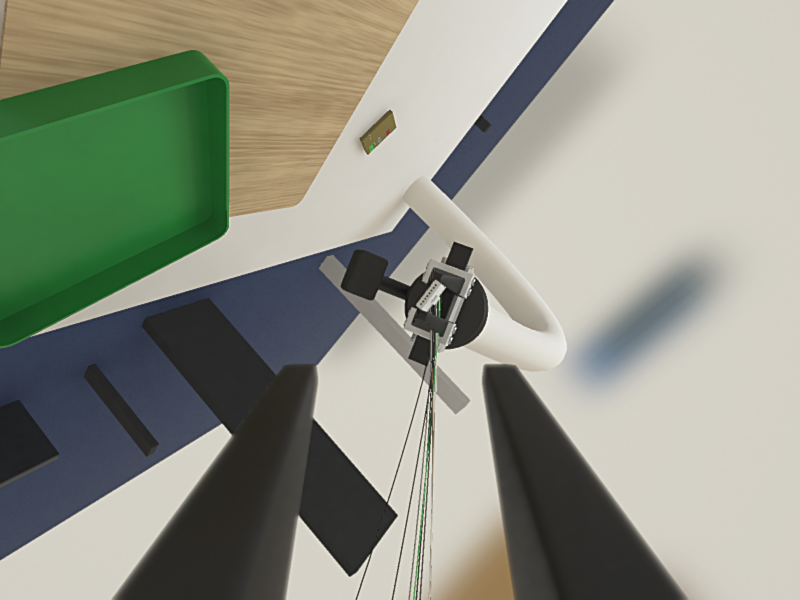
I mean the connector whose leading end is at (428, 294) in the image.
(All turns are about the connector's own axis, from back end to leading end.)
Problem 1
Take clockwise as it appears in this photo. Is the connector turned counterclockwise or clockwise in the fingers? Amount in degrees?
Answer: clockwise, 16°

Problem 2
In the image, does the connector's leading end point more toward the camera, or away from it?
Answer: toward

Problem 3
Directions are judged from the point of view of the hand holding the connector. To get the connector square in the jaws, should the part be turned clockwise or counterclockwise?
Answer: clockwise

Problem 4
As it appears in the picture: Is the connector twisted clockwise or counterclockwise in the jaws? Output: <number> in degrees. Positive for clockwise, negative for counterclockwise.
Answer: 16
